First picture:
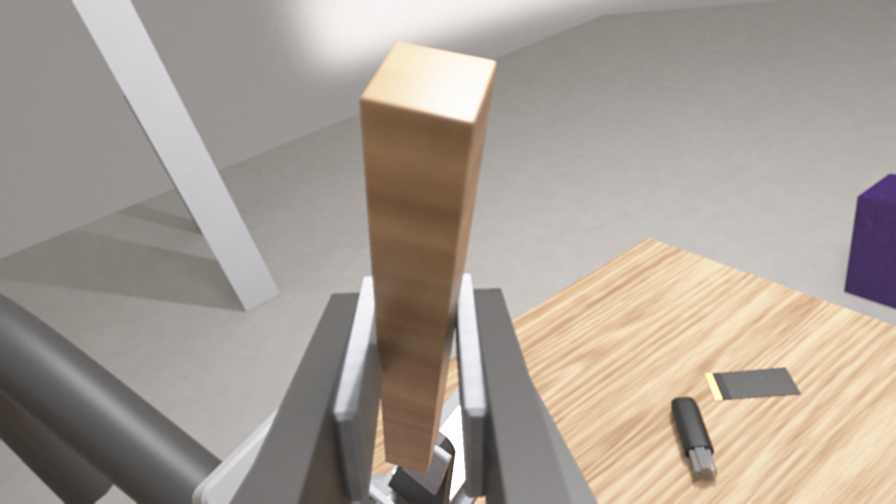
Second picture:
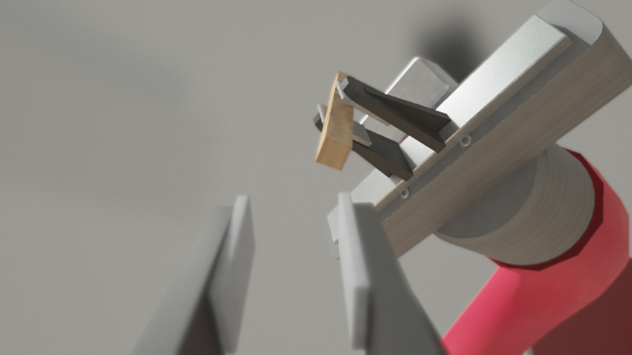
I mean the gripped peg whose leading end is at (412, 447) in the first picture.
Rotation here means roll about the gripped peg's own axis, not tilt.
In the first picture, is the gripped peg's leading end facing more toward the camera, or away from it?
away
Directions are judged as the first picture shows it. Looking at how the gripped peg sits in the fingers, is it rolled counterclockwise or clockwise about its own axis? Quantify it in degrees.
clockwise, 17°
